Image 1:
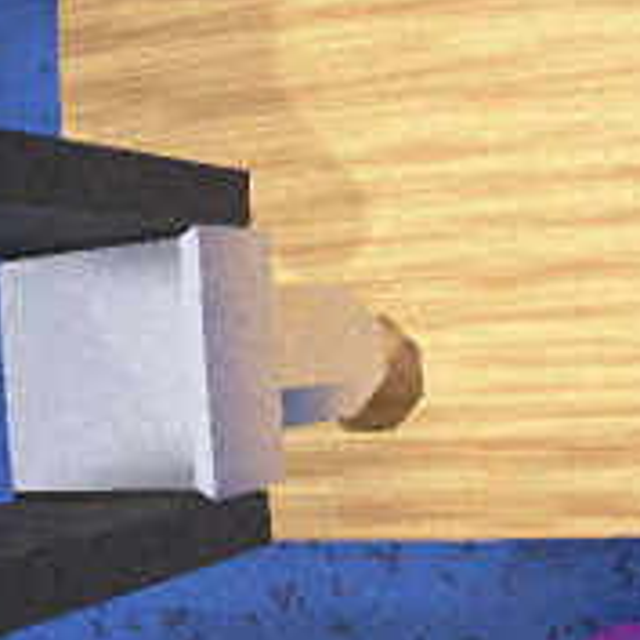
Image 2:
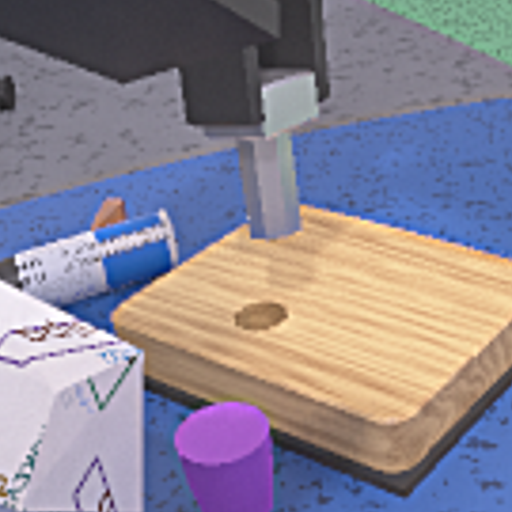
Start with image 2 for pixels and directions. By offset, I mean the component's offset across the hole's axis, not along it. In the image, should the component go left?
Yes
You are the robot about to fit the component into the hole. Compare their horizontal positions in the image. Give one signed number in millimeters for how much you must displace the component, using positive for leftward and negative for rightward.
+7.0 mm
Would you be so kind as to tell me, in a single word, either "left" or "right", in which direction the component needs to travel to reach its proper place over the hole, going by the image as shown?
left
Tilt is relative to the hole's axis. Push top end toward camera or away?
toward
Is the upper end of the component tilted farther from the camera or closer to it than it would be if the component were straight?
farther
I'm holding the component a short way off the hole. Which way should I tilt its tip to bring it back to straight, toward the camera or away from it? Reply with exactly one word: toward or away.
away
